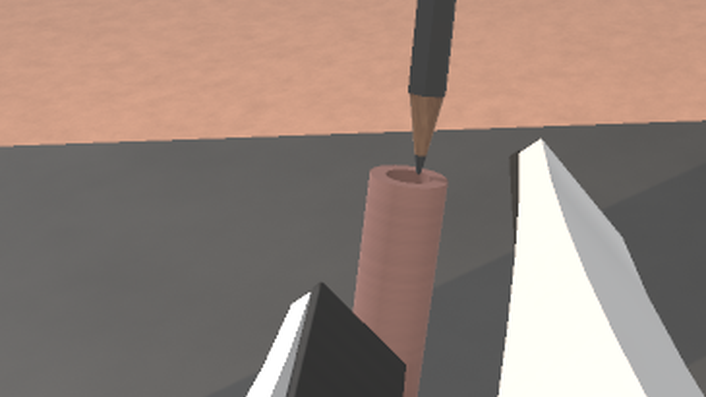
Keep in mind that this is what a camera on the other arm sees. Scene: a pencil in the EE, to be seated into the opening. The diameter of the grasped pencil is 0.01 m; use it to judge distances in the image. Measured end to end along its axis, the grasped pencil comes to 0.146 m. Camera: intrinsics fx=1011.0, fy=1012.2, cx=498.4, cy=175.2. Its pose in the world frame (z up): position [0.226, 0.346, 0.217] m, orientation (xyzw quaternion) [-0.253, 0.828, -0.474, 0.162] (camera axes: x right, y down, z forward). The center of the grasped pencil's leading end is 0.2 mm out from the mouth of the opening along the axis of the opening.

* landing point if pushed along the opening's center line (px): (418, 174)
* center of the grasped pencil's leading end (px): (418, 174)
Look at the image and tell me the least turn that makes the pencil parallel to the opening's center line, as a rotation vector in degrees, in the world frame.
[-1, -2, -1]
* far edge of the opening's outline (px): (410, 170)
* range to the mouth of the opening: 24.8 cm
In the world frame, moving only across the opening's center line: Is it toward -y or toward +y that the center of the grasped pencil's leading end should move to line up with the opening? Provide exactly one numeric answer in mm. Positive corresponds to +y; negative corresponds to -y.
3.1
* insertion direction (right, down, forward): [-0.15, 0.95, 0.26]
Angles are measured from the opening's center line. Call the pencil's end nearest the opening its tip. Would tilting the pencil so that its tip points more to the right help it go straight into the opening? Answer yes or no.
no
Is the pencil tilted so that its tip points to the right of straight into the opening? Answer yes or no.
yes
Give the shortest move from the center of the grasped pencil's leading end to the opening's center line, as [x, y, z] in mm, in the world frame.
[0.3, 3.1, 1.0]
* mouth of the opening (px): (409, 176)
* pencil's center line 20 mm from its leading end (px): (427, 94)
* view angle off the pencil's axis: 77 degrees
